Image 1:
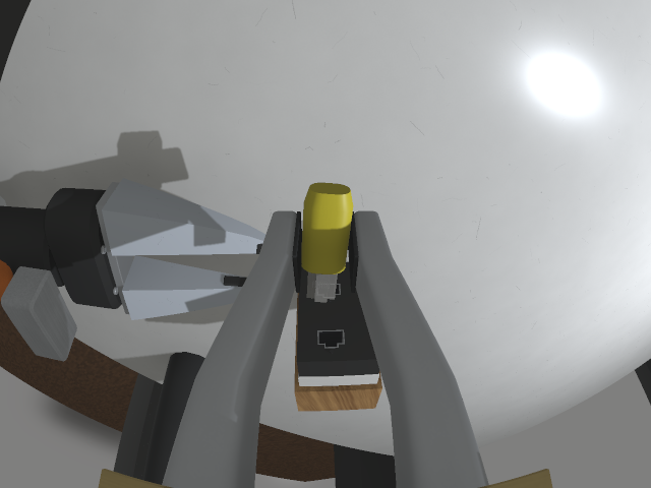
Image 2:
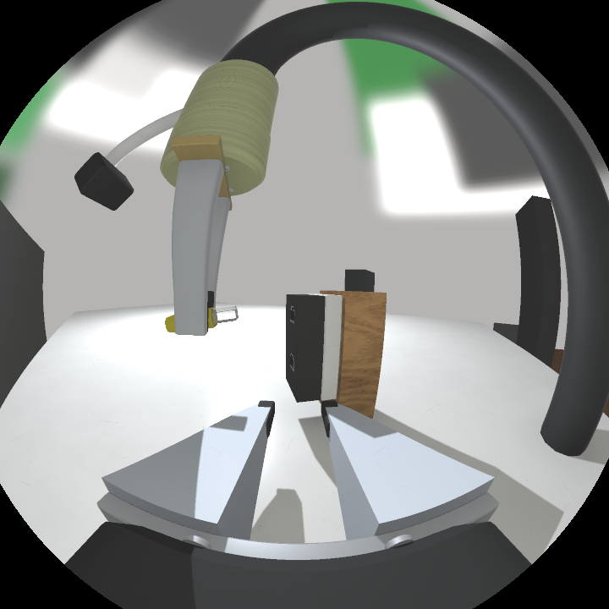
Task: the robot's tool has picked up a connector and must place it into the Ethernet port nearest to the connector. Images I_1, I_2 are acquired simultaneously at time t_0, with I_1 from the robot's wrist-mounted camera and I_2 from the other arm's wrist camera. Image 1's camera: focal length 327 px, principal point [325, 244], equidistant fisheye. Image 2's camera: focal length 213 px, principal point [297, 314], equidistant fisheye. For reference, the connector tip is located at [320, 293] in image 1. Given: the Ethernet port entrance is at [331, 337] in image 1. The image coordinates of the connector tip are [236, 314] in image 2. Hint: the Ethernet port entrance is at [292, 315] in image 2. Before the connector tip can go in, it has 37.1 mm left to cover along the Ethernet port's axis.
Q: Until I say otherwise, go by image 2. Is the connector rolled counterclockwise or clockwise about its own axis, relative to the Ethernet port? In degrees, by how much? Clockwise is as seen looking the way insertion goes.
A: Clockwise, 2°
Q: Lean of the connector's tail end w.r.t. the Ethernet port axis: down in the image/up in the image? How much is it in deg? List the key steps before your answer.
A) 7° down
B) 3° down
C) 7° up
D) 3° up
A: Tip at [236, 314]
30 mm back along its center line: [193, 320]
If it were straight, that would be at [191, 314]
The difference has a component of 6.0 px down in the image
At about 1.55 px/mm, that's 6.0 / 1.55 = 3.9 mm
Its tail end leans asin(3.9 / 30) = 7° that way, so its tip points up in the image
So: A
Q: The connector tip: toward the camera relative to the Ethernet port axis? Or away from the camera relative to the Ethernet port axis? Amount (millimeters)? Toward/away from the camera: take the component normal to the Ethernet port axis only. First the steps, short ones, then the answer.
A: Image 2: tip at [236, 314], Ethernet port at [292, 315]
Image 1: tip at [320, 293], Ethernet port at [331, 337]
Let g be the gap along the axis, d the offset away from image 2's camera, and s the offset downward in image 2
s ≈ -1.6 mm
In image 2 it looks 35.3 mm out along the axis: 0.98 g + 0.2 d = 35.3
In image 1 it looks -4.8 mm across the axis (right is positive): 0.98 d - 0.17 s = -4.8
Solving: g = 37.1 mm, d = -5.2 mm
So: Toward, 5.2 mm
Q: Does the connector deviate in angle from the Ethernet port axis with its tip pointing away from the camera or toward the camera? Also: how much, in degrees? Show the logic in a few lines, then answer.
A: If it were straight, the connector would be seen about 93° from end-on
It's seen about 99° from end-on
Its tail end leans 99 - 93 = 6° away from the camera, so its tip points toward the camera
So: Toward, 6°
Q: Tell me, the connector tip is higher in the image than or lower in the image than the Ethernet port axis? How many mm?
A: Higher, 1.6 mm
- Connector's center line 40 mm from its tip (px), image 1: [328, 208]
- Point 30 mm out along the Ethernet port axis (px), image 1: [331, 300]
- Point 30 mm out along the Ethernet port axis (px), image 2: [247, 316]
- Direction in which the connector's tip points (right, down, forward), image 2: [0.98, -0.14, 0.13]
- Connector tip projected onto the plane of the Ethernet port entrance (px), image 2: [293, 313]
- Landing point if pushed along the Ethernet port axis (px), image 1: [321, 341]
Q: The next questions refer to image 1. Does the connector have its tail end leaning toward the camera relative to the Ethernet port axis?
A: No
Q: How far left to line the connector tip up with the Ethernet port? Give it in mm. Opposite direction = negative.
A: -4.8
